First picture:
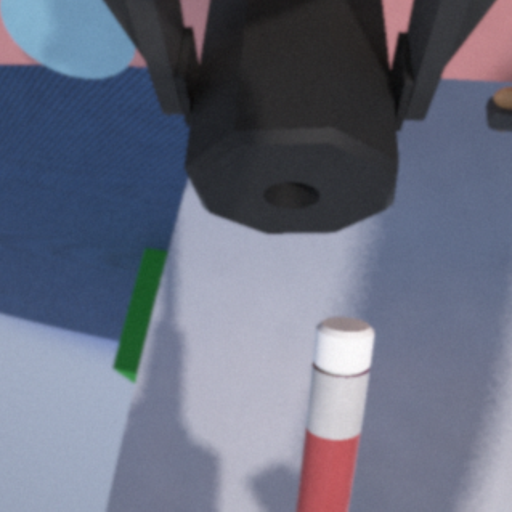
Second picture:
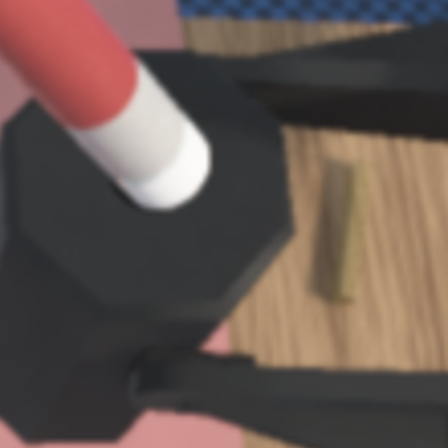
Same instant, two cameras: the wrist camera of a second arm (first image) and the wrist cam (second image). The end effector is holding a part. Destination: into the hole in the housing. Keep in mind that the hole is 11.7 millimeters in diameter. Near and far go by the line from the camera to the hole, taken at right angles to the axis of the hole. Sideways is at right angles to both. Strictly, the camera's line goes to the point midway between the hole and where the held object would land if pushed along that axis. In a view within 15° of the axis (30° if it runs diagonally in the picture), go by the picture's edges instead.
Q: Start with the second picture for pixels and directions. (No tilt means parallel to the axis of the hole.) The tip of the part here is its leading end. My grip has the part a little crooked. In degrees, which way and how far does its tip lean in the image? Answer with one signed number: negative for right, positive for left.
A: -32°
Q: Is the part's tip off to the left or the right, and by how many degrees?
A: The right, 32°
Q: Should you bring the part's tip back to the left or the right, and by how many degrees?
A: The left, 32°
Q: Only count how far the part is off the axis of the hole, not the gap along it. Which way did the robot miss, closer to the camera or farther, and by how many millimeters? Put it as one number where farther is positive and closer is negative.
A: -11.1 mm
